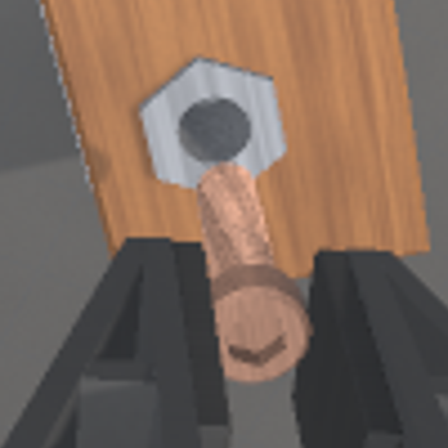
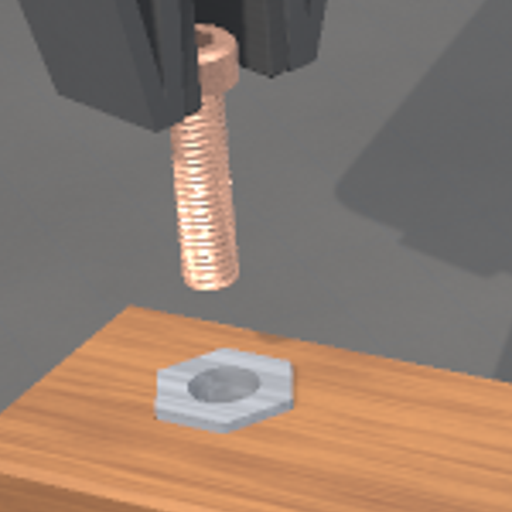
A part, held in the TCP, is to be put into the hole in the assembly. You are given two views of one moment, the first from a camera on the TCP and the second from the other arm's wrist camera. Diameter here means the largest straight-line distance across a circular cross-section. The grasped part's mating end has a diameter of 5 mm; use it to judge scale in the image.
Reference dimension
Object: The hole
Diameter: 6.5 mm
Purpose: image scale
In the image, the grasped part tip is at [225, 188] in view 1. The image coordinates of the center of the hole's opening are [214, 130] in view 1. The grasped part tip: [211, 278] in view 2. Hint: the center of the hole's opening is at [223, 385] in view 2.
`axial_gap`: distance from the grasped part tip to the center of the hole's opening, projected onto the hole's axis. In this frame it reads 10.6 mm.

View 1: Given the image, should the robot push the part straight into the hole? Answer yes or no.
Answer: Yes. It's lined up and straight, so slide it straight in.

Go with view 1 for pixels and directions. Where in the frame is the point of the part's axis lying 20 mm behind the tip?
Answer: [251, 317]

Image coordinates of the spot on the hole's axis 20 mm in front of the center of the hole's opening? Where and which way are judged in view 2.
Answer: [206, 183]

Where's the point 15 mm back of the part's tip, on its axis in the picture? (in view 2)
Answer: [197, 124]

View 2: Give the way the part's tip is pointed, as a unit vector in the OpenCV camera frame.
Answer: [0.04, 0.90, 0.43]

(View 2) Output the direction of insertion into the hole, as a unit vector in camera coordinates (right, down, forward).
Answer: [0.04, 0.90, 0.43]

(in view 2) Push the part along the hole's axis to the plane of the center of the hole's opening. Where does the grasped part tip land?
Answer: [220, 383]

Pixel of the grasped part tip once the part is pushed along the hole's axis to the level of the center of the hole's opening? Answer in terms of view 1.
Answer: [214, 135]
